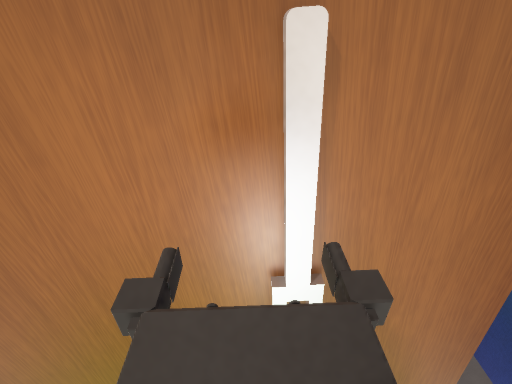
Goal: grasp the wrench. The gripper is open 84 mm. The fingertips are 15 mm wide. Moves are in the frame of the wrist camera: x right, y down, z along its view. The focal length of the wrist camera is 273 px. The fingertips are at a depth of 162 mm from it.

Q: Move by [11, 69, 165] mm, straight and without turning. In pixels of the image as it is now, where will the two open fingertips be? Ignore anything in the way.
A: [227, 281] and [297, 279]

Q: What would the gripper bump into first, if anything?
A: The wrench

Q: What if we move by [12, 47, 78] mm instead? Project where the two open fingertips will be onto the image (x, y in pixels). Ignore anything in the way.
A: [218, 289] and [314, 286]

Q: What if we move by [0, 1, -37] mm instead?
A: [158, 277] and [342, 271]

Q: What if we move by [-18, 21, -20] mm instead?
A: [135, 306] and [298, 300]

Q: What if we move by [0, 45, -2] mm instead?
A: [180, 333] and [323, 327]

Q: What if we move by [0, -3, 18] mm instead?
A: [188, 244] and [315, 240]

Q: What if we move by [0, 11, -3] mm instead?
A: [179, 276] and [323, 271]

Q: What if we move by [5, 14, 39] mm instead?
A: [201, 262] and [315, 258]

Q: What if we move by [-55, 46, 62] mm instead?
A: [134, 295] and [237, 291]
